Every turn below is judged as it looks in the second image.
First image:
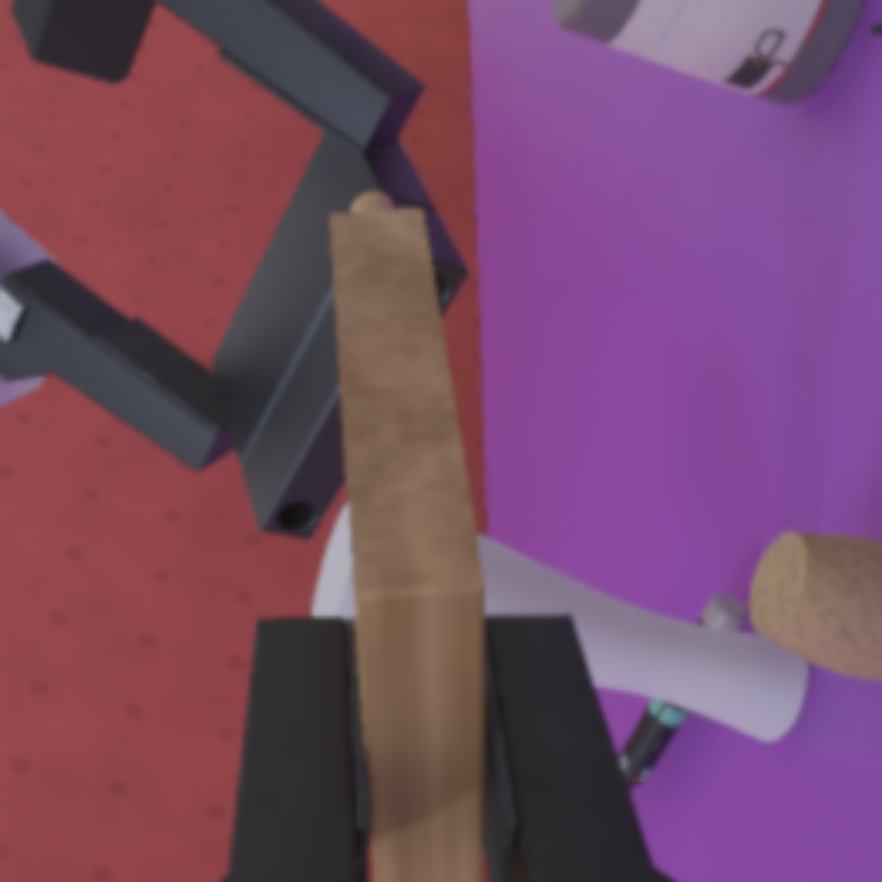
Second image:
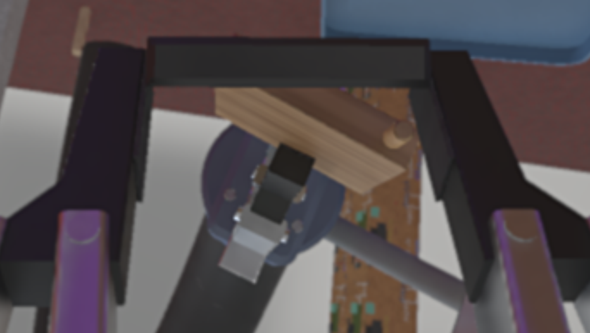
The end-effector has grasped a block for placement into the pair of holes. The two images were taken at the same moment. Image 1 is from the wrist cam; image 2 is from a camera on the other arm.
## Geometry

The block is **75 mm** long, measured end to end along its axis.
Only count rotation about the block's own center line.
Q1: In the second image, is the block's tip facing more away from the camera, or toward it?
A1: toward
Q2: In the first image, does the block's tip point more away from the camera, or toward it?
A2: away
